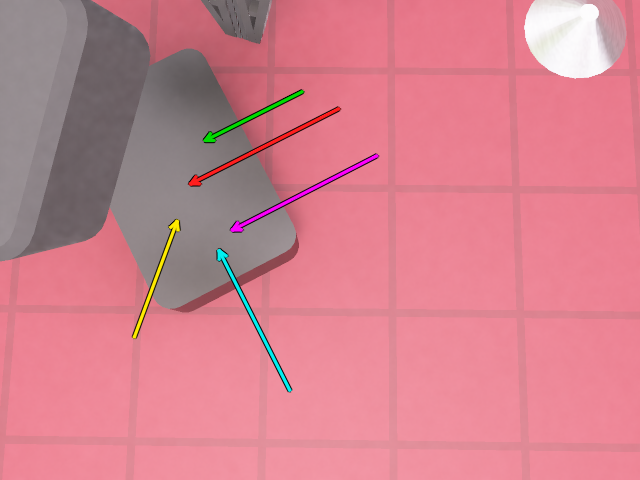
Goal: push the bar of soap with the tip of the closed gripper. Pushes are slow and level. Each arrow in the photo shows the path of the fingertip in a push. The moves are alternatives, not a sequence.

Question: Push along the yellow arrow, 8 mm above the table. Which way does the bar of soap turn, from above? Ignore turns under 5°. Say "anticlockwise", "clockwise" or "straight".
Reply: anticlockwise

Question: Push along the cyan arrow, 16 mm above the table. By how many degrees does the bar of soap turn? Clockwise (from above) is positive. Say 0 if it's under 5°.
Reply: 0
